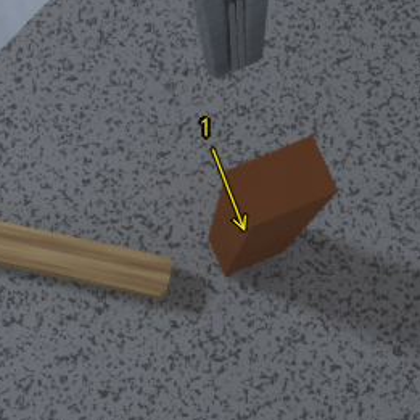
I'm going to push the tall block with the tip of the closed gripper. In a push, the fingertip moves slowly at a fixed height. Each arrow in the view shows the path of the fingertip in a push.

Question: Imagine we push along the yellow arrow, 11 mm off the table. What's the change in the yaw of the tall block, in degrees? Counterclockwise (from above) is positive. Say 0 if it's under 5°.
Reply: 0

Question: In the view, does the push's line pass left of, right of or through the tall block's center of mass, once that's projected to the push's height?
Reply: Through it

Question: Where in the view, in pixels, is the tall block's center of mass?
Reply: [260, 219]

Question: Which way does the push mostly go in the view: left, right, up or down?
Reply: down

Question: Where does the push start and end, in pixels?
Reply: From [212, 149] to [243, 229]
